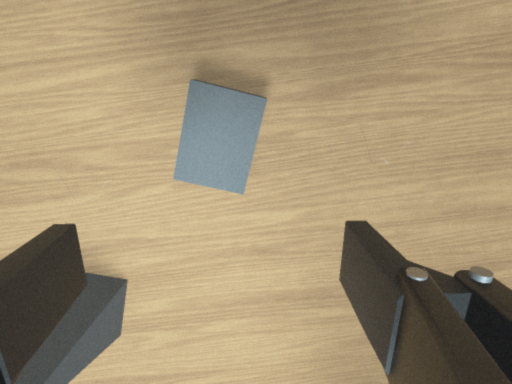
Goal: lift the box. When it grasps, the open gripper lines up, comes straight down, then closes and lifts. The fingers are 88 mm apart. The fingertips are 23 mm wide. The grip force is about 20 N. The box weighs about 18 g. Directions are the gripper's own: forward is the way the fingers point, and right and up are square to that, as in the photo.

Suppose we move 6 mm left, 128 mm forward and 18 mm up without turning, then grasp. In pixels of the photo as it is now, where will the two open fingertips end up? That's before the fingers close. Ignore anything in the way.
[155, 136] and [282, 136]

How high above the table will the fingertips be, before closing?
6 mm

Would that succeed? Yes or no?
Yes

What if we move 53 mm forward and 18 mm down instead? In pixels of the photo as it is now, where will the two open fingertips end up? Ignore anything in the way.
[136, 232] and [309, 230]

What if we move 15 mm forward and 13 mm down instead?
[105, 264] and [328, 261]

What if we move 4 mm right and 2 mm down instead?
[95, 259] and [353, 255]

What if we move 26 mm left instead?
[0, 256] and [265, 252]
